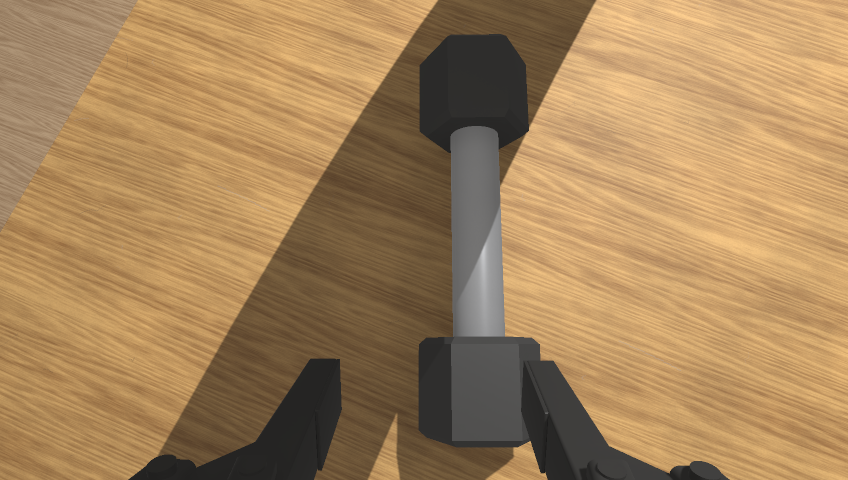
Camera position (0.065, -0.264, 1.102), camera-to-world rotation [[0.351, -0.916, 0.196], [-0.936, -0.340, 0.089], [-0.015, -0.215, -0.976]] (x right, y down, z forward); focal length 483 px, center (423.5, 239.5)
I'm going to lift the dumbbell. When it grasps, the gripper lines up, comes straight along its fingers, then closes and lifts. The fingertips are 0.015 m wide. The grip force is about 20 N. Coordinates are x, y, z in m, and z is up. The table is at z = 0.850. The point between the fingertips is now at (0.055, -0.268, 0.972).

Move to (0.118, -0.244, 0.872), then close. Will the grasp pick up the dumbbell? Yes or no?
No

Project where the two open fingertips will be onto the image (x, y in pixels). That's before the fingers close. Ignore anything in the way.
(383, 226) and (479, 227)

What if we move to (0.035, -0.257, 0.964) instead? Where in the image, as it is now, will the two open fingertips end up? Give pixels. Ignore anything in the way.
(280, 438) and (454, 440)

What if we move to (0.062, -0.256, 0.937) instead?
(334, 345) and (474, 346)

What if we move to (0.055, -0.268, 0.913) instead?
(369, 372) and (493, 373)

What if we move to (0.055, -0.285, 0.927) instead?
(410, 392) and (545, 394)

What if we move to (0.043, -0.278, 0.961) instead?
(365, 440) and (537, 442)

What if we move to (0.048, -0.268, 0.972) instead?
(330, 411) and (513, 413)

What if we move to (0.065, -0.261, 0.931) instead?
(355, 339) and (490, 341)

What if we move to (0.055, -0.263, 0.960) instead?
(332, 375) and (498, 376)
